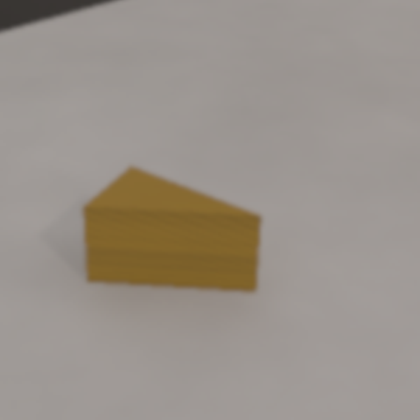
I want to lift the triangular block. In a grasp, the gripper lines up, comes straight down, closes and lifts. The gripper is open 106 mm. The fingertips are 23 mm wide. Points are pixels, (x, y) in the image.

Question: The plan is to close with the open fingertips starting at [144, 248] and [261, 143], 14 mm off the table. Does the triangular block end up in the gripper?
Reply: No
